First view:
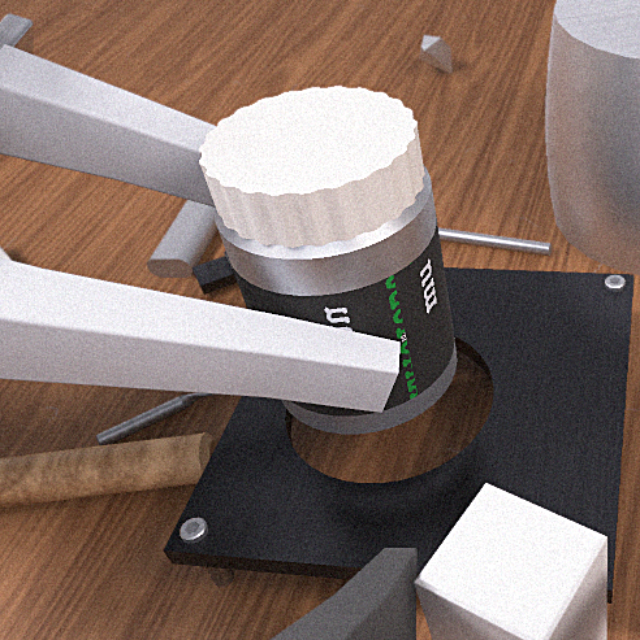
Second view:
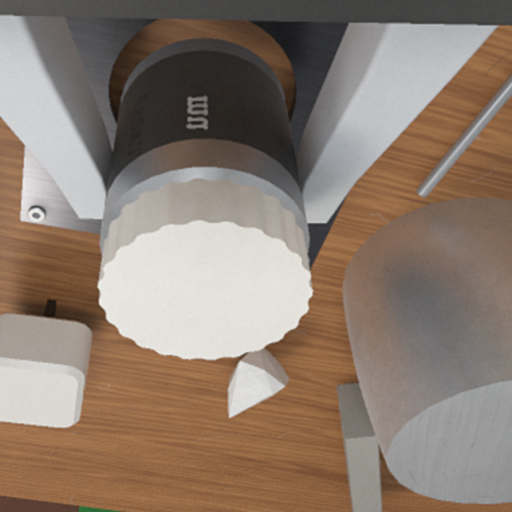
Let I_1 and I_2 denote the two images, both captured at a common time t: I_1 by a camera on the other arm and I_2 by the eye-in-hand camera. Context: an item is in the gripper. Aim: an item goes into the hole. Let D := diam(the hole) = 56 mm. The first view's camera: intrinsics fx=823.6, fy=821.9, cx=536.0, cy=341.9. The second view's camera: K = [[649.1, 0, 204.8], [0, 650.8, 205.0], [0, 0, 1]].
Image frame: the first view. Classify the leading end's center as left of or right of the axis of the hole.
Left

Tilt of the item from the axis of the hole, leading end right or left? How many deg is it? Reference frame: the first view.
Left, 1°
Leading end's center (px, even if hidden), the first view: (369, 371)
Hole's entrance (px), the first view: (390, 397)
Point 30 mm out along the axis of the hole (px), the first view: (367, 316)
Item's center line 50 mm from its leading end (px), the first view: (328, 211)
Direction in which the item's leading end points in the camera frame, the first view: [0.04, 0.73, 0.68]
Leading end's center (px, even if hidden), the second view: (203, 108)
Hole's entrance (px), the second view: (202, 99)
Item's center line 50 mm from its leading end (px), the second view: (204, 234)
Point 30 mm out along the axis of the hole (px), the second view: (200, 160)
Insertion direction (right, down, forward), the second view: [0.01, -0.66, 0.75]
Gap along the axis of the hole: 11 mm
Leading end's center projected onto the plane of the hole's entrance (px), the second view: (203, 89)
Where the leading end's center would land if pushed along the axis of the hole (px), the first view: (377, 398)
